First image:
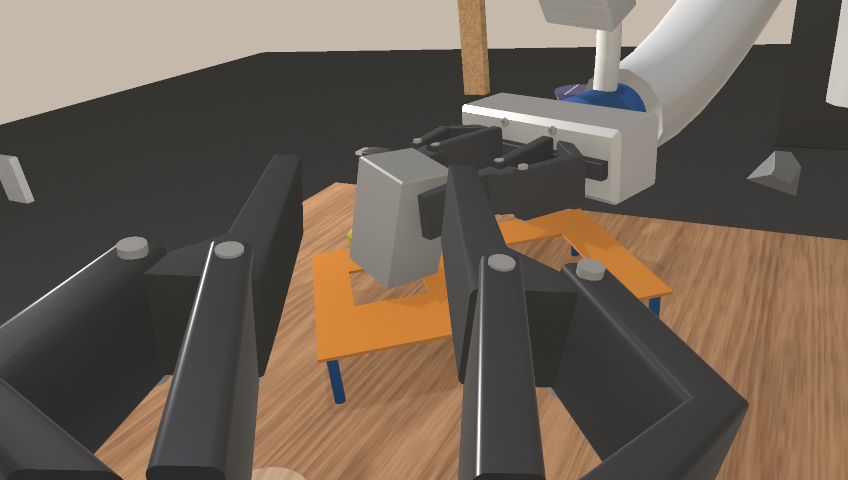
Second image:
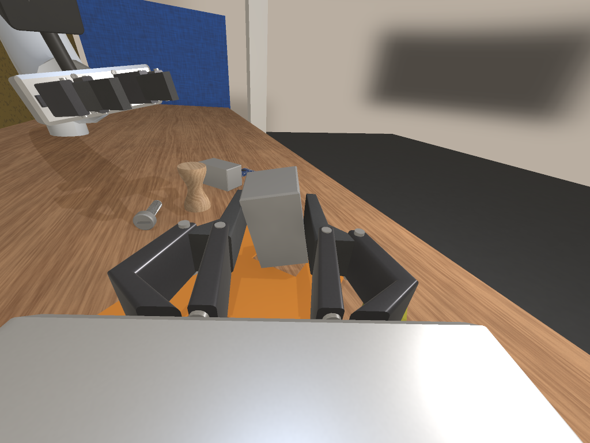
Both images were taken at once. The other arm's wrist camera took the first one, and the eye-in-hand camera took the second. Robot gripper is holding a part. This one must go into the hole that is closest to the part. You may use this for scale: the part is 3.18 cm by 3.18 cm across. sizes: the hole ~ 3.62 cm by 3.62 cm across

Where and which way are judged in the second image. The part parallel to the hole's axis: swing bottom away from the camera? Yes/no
no
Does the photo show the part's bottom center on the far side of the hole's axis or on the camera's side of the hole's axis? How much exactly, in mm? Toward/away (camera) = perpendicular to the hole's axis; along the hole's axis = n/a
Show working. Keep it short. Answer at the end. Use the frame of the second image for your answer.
The second image: bottom at (284, 249), hole at (285, 253)
The first image: bottom at (393, 266), hole at (387, 281)
Let g be the gap along the axis, d the offset away from the second image's camera, and s the offset to the right in the second image
s ≈ -0.7 mm
In the second image it looks 2.7 mm out along the axis: 0.79 g + 0.62 d = 2.7
In the first image it looks 6.9 mm out along the axis: 0.88 g - 0.25 d + 0.42 s = 6.9
Solving: g = 6.9 mm, d = -4.5 mm
Answer: camera's side, 4.5 mm
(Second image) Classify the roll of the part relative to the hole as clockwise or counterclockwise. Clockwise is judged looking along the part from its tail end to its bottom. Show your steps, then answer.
Across its bottom, its midline runs from (264, 251) to (305, 246)
Matched to the hole, that would run from (267, 244) to (303, 254)
So it's rolled about 30° counterclockwise
Answer: counterclockwise
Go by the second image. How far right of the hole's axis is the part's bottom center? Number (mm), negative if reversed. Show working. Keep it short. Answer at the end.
Bottom at (284, 249), hole at (285, 253)
Gap along the axis ≈ 6.9 mm
Pushed straight in, it lands at (284, 256)
Its miss has a component of 0.9 px left
Scale that way ≈ 1.34 px/mm
Offset = 0.9 / 1.34 = 0.7 mm
Answer: -0.7
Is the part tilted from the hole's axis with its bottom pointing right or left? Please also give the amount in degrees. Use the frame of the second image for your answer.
right, 11°
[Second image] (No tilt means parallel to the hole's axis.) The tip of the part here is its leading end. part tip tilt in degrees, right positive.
11
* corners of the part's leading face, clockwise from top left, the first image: (351, 259), (398, 246), (434, 273), (387, 289)
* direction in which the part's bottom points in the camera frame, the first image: [-0.14, 0.86, 0.48]
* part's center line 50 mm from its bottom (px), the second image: (272, 190)
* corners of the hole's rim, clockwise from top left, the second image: (251, 257), (277, 234), (316, 249), (295, 276)
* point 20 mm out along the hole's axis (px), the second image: (287, 230)
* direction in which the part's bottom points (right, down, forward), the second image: [0.12, 0.77, 0.62]
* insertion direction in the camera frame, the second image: [-0.08, 0.86, 0.50]
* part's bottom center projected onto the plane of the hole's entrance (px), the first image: (395, 278)
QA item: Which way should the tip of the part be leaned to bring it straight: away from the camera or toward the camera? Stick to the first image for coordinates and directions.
The tip should be leaned 5° toward the camera.
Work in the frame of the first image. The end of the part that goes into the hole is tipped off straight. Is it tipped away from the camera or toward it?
away
